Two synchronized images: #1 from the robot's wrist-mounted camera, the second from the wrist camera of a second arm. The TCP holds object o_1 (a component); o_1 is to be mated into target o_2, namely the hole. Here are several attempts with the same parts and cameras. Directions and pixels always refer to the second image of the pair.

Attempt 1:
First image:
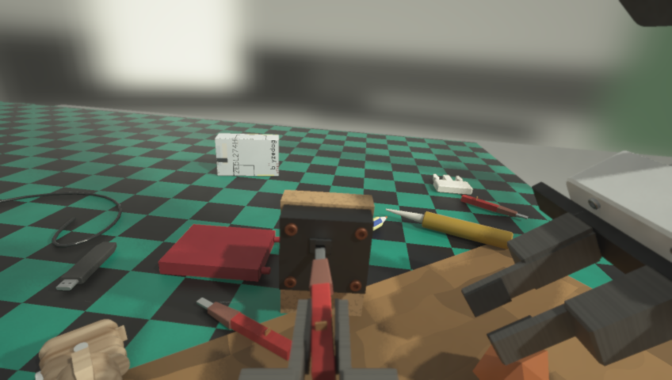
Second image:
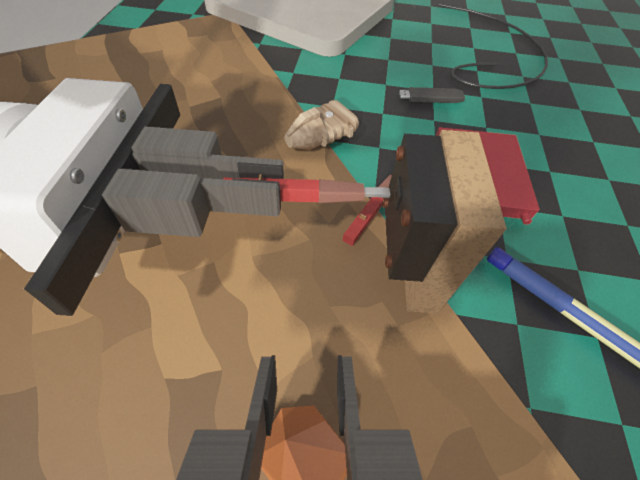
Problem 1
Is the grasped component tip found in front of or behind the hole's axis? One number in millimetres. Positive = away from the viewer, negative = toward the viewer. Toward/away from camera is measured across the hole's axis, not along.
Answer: 0
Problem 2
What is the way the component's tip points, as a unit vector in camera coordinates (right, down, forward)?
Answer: [1.00, 0.02, 0.02]
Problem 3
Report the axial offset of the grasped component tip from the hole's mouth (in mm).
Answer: 3

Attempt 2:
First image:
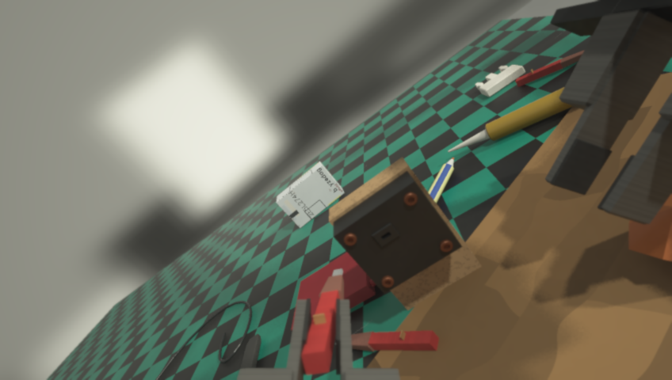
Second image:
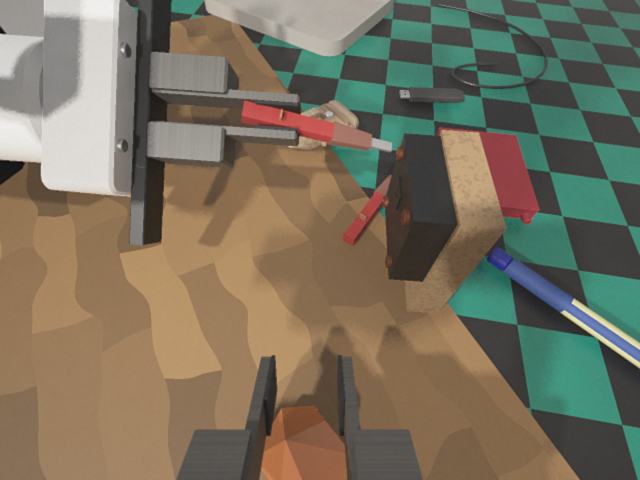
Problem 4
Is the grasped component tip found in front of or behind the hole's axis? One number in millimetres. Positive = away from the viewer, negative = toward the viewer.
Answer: 21
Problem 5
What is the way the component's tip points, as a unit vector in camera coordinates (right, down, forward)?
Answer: [0.96, 0.16, 0.23]
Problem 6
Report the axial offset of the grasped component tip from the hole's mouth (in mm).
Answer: 0

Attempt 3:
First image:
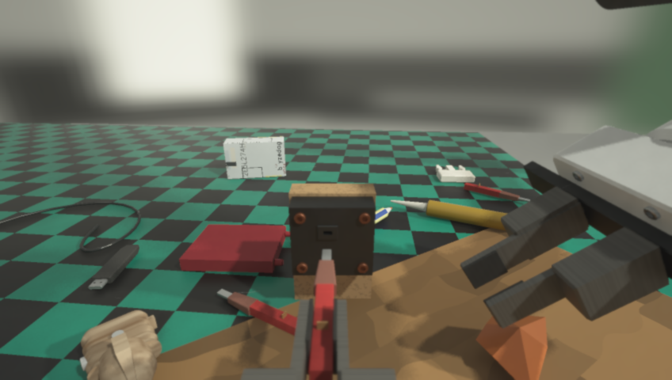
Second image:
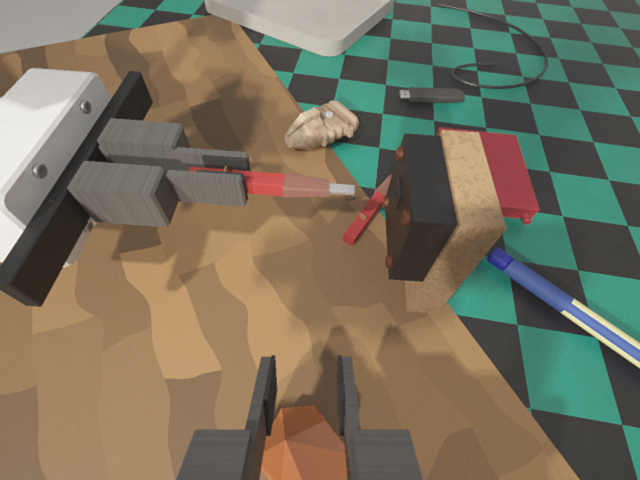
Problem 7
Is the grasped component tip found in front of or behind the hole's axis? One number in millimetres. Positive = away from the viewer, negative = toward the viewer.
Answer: 0
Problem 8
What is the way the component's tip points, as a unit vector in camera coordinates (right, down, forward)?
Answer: [1.00, 0.07, -0.01]
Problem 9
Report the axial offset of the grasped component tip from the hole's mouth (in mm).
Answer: 16

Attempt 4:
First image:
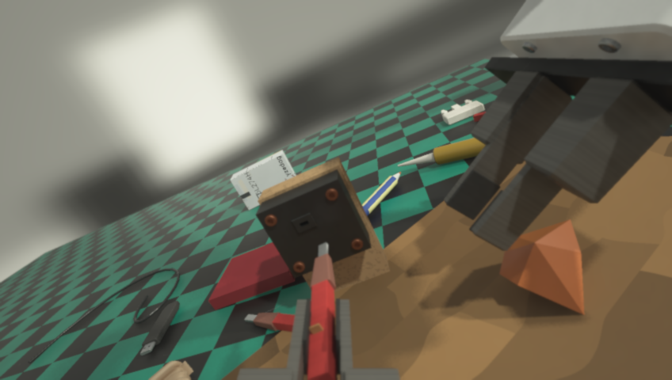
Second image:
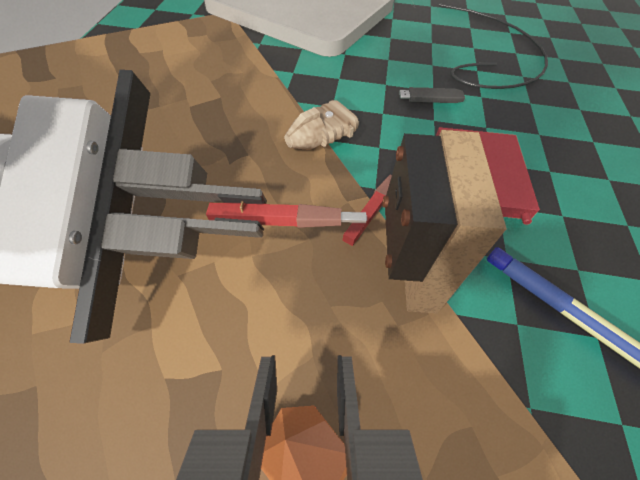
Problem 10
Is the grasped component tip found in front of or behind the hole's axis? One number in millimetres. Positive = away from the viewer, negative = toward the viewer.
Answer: 3
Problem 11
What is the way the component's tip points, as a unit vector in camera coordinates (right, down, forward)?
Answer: [1.00, 0.03, -0.07]
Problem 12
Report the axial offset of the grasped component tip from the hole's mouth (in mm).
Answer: 11

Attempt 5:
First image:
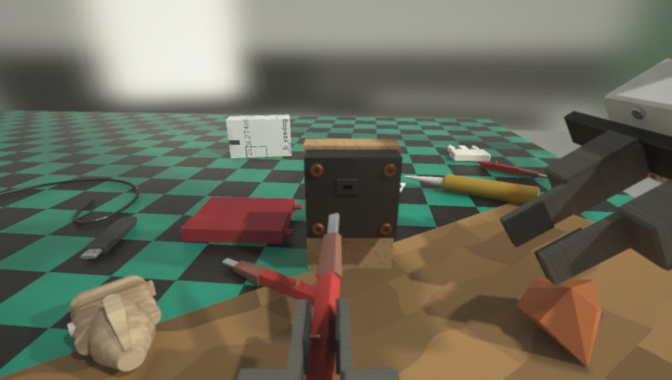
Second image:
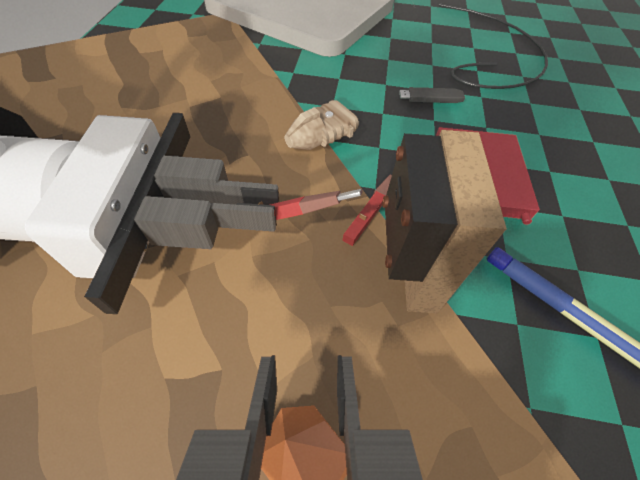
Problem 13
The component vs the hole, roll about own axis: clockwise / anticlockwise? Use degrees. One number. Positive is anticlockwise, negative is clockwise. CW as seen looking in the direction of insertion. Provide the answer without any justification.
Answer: 27.6
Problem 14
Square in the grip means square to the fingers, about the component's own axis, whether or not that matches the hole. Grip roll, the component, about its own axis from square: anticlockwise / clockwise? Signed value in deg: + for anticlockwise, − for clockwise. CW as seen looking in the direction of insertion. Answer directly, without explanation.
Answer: 28.6
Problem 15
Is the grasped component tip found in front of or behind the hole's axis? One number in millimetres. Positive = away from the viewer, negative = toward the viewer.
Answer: 9
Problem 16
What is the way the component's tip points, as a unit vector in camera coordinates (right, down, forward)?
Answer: [0.88, -0.15, -0.45]
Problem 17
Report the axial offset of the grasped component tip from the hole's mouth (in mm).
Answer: 13

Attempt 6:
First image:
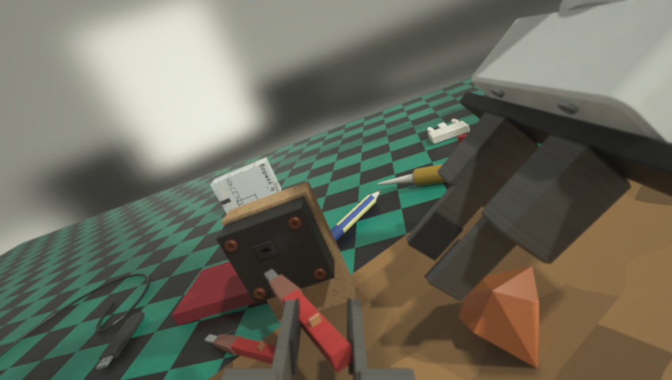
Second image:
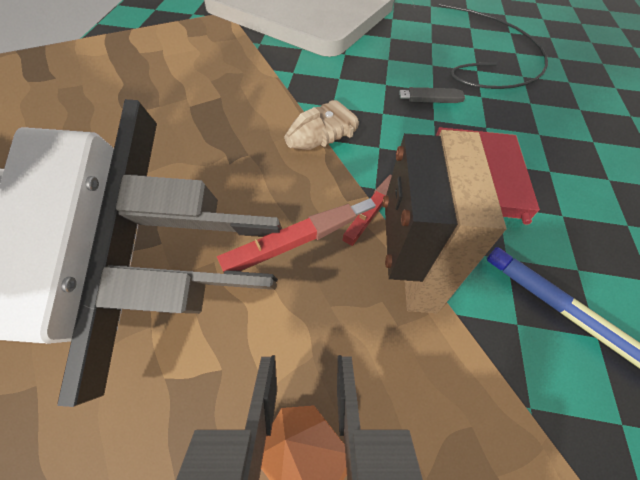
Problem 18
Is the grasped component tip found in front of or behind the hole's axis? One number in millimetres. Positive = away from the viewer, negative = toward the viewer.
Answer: 5
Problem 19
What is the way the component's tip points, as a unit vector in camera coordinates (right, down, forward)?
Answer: [0.88, -0.39, 0.27]
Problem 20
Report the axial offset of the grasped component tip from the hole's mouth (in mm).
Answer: 8
